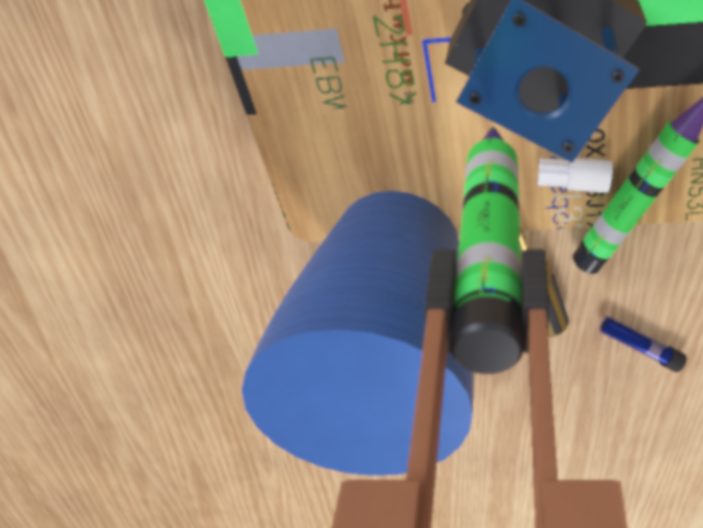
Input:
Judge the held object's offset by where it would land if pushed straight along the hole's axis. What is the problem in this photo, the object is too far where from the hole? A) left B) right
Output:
A

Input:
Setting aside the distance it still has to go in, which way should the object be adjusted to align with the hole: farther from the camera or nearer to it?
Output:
Nearer

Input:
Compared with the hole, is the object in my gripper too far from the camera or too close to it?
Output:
It's too far from the camera.
